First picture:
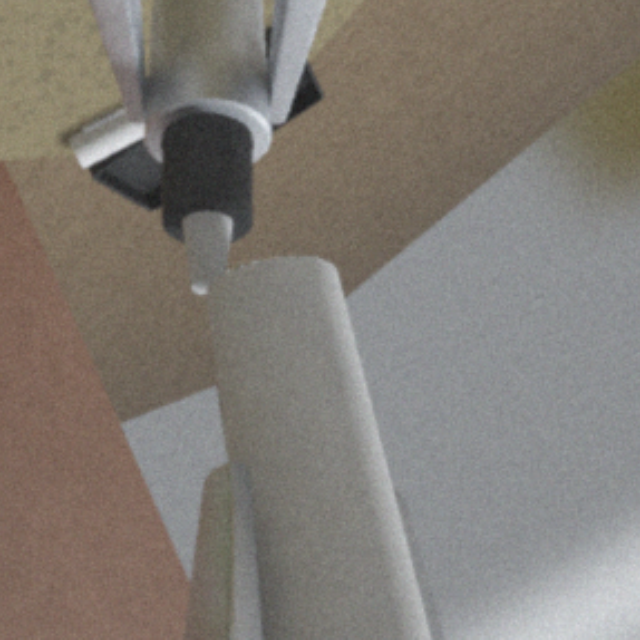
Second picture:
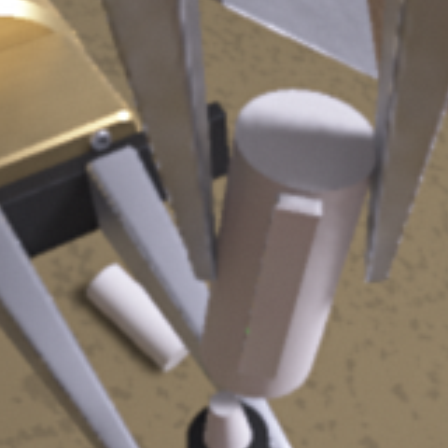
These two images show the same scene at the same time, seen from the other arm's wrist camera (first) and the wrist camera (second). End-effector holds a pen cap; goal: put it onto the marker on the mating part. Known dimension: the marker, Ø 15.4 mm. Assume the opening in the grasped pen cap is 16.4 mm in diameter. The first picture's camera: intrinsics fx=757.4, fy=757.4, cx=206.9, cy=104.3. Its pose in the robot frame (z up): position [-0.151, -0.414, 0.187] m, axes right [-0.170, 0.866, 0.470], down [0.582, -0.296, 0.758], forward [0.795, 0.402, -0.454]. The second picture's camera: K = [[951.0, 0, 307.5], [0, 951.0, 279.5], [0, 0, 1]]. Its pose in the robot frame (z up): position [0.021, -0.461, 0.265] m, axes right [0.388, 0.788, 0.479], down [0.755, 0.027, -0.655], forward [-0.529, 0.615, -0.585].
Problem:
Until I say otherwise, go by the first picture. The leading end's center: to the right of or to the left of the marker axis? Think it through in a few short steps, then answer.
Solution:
Leading end at [271, 283], marker at [207, 287]
Gap along the axis ≈ 1.6 mm
Pushed straight on, it lands at [270, 272]
Its miss has a component of 63.6 px to the right
Scale that way ≈ 7.05 px/mm
Offset = 63.6 / 7.05 = 9.0 mm
So: right
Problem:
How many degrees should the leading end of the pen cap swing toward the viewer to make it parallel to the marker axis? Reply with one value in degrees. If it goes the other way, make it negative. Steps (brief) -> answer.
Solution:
If it were straight, the pen cap would be seen about 64° from end-on
It's seen about 69° from end-on
Its tail end leans 69 - 64 = 5° away from the viewer, so its leading end points toward the viewer
So: -5
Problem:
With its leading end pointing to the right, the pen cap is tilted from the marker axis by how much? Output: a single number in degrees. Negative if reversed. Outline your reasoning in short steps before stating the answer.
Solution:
Leading end at [271, 283]
30 mm back along its center line: [320, 528]
If it were straight, that would be at [285, 528]
The difference has a component of 36.6 px to the right
At about 8.78 px/mm, that's 36.6 / 8.78 = 4.2 mm
Its tail end leans asin(4.2 / 30) = 8° that way, so its leading end points to the left
So: -8
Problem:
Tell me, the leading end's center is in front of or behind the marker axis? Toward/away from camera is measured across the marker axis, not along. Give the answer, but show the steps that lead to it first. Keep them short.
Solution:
The first picture: leading end at [271, 283], marker at [207, 287]
The second picture: leading end at [256, 352], marker at [224, 402]
Let g be the gap along the axis, d the offset away from the first picture's camera, and s the offset to the right in the first picture
s ≈ 9.0 mm
In the first picture it looks -0.6 mm out along the axis: 0.9 g + 0.43 d - 0.02 s = -0.6
In the second picture it looks 7.6 mm out along the axis: 0.52 g - 0.76 d + 0.39 s = 7.6
Solving: g = 1.6 mm, d = -4.3 mm
So: in front
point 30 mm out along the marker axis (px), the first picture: [207, 521]
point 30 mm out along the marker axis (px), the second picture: [212, 285]
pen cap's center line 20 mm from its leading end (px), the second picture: [275, 274]
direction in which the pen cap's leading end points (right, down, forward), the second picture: [-0.18, 0.63, 0.76]
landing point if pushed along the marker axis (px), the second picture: [256, 357]
